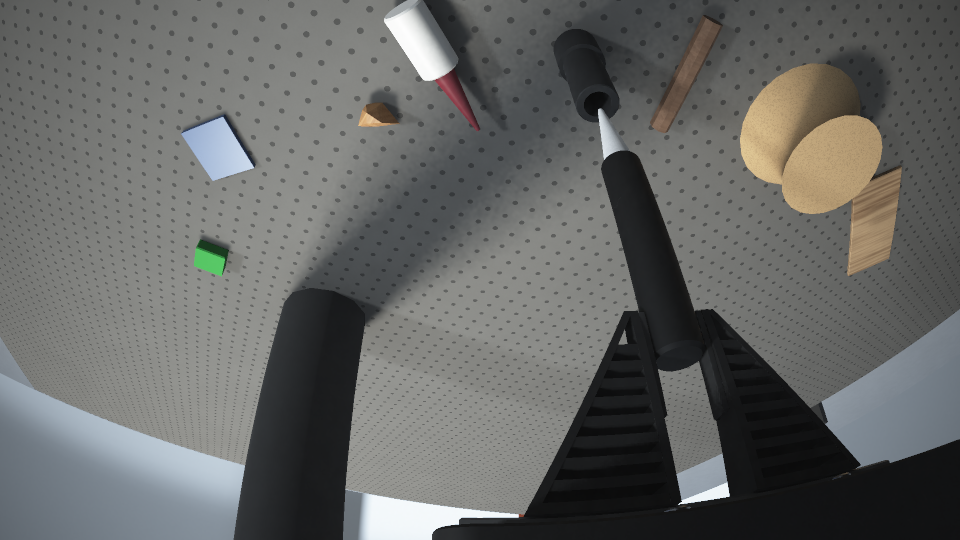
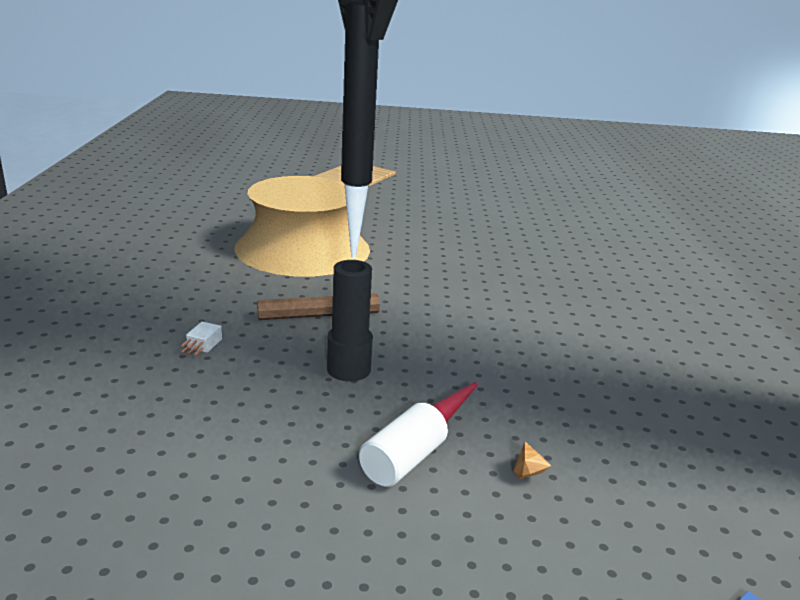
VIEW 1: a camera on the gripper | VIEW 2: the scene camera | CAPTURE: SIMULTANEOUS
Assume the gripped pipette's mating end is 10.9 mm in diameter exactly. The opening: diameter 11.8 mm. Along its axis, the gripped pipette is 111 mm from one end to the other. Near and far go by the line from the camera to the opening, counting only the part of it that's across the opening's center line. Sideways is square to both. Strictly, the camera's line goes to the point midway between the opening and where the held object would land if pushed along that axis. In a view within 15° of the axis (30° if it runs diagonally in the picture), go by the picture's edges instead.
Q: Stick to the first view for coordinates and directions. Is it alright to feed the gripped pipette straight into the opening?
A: Yes. It's lined up and straight, so guide it straight in.
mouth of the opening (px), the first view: (598, 104)
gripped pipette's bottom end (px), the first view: (600, 110)
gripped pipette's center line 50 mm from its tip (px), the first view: (629, 192)
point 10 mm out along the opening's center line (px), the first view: (602, 117)
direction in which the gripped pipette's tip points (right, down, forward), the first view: [0.00, -0.76, 0.65]
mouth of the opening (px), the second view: (352, 267)
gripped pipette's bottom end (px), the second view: (353, 257)
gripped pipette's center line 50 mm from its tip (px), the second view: (357, 151)
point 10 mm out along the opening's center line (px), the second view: (353, 247)
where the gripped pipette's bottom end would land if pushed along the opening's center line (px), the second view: (353, 266)
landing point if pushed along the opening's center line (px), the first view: (598, 104)

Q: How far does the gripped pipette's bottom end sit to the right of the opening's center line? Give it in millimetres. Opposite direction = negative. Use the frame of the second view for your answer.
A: 0.1
